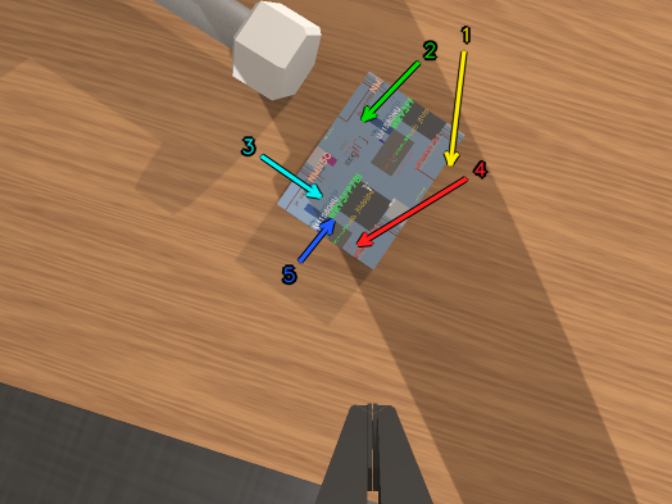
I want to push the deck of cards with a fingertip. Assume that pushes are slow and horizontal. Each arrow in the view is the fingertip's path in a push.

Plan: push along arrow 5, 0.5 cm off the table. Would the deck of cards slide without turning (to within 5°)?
Yes.
